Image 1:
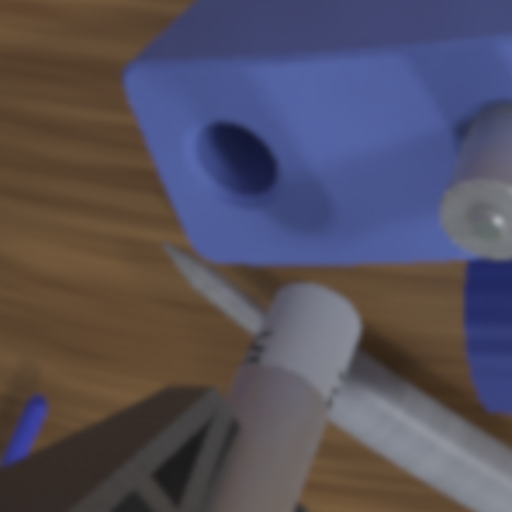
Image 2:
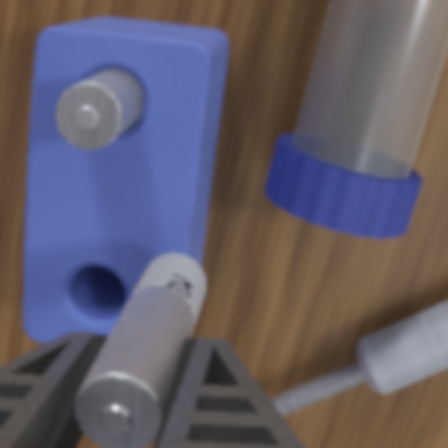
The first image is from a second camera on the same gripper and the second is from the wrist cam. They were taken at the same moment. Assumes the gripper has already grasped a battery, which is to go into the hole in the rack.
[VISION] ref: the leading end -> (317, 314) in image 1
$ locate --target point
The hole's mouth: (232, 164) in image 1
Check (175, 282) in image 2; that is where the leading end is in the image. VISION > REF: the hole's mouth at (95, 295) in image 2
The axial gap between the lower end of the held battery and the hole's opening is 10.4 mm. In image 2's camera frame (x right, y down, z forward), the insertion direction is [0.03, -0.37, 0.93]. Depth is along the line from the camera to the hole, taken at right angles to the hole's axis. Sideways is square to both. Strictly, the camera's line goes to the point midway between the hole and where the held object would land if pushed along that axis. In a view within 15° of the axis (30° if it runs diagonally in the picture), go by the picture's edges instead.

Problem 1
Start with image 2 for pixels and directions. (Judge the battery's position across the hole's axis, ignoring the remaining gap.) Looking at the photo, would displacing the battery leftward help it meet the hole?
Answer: Yes

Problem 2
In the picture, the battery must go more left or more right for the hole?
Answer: More left

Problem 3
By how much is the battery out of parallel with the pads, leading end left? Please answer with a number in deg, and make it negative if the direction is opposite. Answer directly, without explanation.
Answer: -0.1

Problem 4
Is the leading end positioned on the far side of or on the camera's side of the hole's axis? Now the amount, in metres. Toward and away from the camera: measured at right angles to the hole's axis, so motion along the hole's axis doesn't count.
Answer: camera's side, 0.0144 m

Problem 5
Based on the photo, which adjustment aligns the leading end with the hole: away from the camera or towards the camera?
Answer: away

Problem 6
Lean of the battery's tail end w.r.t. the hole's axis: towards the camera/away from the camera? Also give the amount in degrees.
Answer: towards, 1.7°
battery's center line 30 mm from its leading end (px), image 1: (240, 490)
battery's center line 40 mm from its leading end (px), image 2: (124, 399)
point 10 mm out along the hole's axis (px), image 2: (82, 318)
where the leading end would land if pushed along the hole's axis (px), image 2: (184, 260)
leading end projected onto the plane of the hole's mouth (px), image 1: (342, 264)
